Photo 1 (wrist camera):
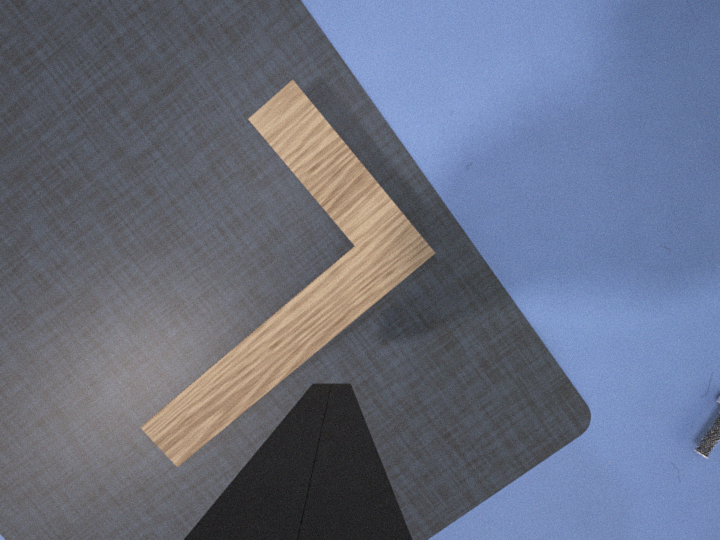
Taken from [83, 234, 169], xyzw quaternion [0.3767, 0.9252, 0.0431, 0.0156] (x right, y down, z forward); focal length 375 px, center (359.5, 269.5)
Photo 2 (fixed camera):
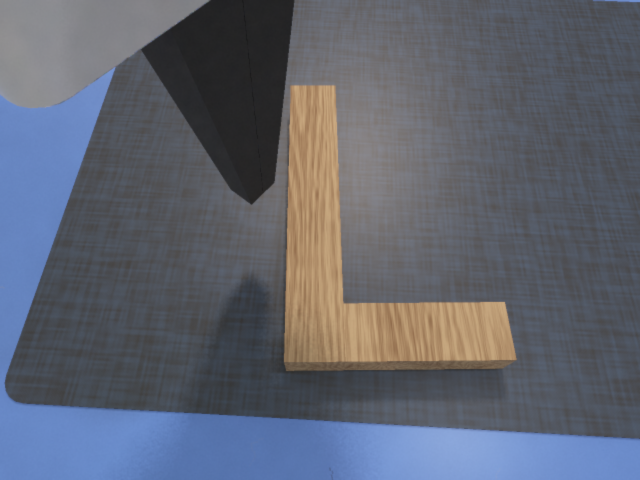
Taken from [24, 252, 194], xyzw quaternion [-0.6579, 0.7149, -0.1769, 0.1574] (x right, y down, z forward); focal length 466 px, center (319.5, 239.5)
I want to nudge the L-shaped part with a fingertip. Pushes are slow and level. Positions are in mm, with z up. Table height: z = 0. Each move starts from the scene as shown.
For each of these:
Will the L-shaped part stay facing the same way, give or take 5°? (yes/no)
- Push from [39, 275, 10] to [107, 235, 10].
yes
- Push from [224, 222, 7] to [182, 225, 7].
yes
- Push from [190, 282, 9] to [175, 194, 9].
no
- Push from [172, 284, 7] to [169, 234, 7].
no
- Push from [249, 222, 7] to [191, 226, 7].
yes
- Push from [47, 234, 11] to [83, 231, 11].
yes
